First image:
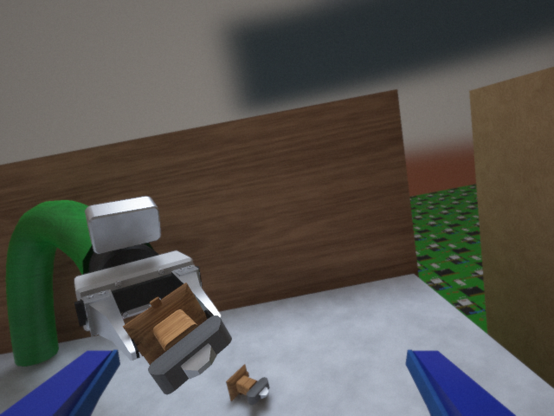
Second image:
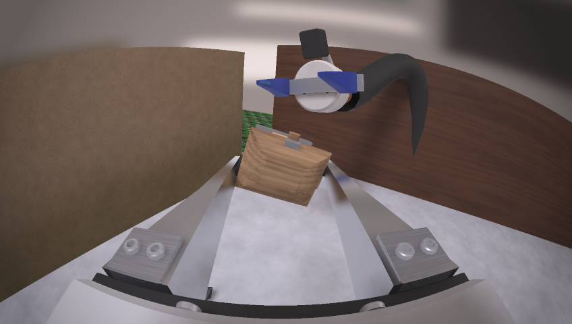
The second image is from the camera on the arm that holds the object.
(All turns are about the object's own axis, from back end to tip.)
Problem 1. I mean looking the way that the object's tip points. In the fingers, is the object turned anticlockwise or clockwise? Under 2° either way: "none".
clockwise
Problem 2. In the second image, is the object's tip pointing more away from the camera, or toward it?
away
